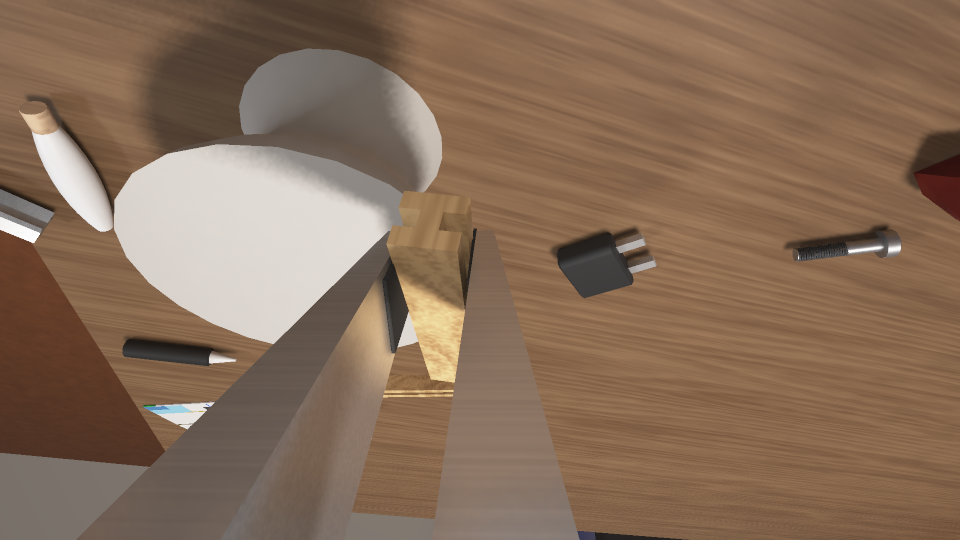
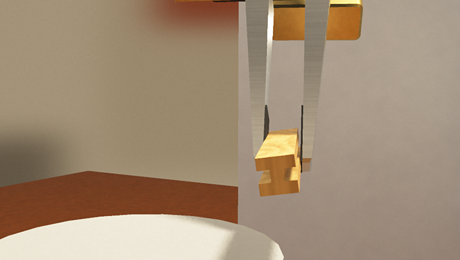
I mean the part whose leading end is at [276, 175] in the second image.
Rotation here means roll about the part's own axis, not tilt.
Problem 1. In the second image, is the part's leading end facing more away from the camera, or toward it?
toward
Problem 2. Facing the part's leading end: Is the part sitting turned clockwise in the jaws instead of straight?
no
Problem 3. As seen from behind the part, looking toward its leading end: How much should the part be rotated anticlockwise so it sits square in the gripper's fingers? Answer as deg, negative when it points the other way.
8
